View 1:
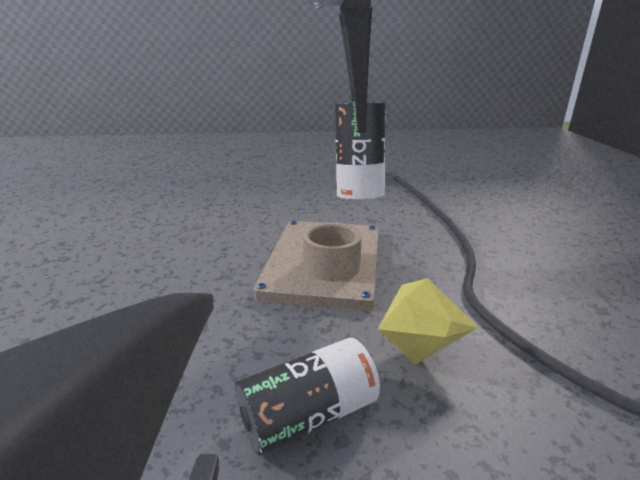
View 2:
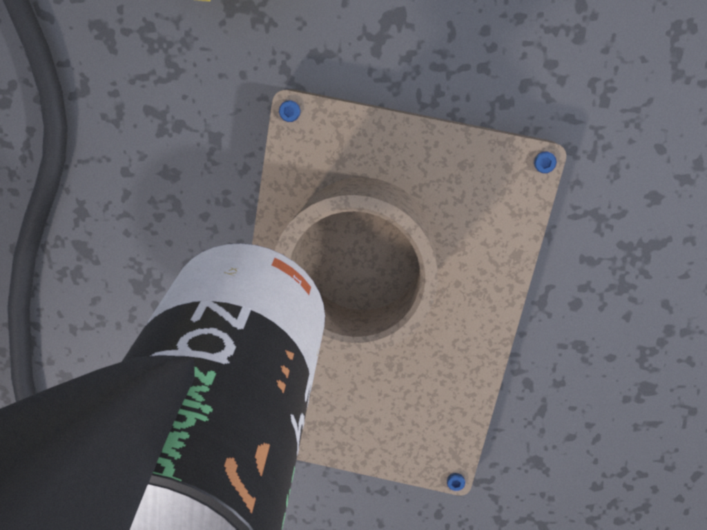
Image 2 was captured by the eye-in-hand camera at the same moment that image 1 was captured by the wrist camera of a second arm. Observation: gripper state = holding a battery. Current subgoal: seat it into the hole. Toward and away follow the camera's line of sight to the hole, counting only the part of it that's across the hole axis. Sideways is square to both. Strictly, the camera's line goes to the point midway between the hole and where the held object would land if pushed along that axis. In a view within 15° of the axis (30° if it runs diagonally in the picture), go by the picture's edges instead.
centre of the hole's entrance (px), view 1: (332, 234)
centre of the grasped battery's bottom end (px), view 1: (360, 195)
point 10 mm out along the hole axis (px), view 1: (332, 222)
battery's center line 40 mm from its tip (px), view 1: (360, 136)
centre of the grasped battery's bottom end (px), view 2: (248, 311)
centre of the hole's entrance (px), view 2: (353, 277)
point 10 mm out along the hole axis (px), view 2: (349, 290)
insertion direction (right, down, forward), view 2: [0.10, -0.29, 0.95]
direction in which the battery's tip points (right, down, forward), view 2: [0.07, -0.46, 0.88]
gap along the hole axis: 31 mm
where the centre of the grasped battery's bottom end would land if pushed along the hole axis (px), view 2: (279, 267)
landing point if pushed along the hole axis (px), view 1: (358, 235)
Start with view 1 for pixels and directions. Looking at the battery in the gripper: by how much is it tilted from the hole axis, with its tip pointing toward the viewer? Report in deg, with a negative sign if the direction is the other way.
10
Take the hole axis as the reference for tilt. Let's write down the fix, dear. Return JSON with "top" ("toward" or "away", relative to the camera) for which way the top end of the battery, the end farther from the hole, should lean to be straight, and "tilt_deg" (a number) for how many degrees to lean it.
{"top": "toward", "tilt_deg": 10}
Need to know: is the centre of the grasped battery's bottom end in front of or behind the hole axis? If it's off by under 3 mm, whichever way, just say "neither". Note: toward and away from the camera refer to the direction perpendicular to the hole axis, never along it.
neither
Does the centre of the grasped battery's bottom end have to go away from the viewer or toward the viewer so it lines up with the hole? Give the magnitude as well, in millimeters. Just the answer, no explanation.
0 mm
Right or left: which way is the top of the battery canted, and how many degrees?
Left, 3 degrees
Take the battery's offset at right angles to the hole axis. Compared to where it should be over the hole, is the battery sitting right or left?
right
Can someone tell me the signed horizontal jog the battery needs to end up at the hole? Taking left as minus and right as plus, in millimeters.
-20 mm
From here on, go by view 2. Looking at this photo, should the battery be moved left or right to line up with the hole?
It should be moved right.
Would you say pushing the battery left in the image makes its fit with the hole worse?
Yes
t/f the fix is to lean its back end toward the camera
true
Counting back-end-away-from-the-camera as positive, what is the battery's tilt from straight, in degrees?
9 degrees
